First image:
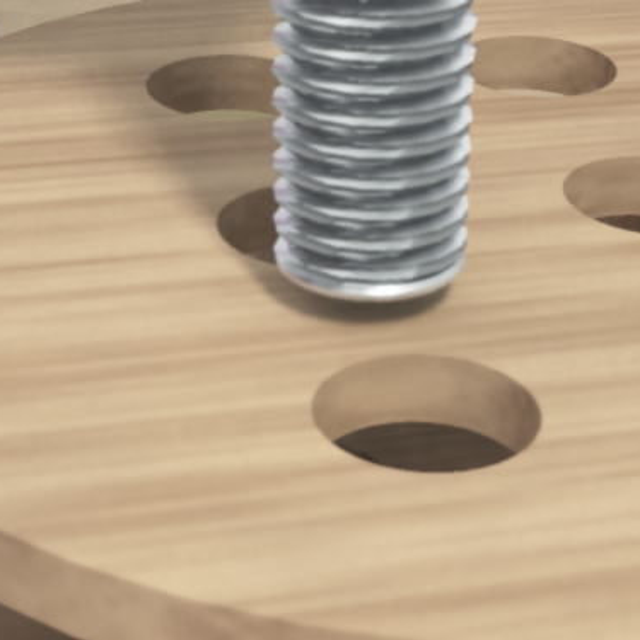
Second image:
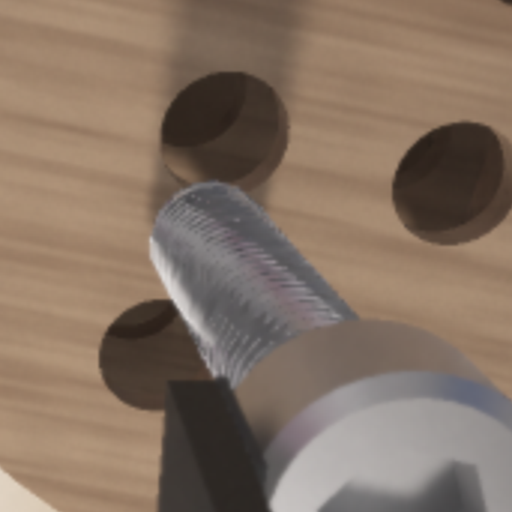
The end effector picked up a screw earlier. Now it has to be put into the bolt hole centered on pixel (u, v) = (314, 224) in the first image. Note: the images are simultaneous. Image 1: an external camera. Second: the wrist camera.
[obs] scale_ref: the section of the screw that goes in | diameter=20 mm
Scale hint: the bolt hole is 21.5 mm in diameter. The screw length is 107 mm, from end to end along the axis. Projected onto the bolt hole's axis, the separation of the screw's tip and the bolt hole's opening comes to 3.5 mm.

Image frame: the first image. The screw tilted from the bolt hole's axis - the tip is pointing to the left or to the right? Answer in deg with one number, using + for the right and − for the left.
1.6
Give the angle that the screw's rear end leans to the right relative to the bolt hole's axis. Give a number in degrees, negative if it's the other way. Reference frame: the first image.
-1.6
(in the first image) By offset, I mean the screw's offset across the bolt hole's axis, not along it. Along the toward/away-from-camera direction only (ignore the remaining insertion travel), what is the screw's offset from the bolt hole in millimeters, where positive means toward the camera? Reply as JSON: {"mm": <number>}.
{"mm": 15.6}
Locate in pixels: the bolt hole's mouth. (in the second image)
(224, 135)
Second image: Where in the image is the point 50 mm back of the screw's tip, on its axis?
(274, 335)
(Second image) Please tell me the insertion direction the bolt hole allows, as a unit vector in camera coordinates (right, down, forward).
[0.00, -0.37, 0.93]
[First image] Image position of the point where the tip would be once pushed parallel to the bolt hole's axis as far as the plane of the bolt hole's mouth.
(368, 293)
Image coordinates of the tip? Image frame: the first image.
(370, 263)
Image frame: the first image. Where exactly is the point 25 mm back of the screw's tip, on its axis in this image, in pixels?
(373, 25)
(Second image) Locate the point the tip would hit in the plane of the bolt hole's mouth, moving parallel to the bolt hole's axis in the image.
(204, 231)
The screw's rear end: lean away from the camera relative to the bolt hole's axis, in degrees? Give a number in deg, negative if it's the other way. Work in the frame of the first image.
2.2
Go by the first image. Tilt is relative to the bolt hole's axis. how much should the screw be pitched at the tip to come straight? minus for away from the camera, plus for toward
-2.2°
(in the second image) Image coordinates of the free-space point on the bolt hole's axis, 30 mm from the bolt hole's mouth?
(264, 185)
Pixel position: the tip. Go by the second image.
(207, 237)
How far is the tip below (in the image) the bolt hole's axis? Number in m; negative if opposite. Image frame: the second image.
0.0166
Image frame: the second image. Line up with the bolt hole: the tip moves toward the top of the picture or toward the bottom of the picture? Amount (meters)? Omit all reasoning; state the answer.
up, 0.0166 m
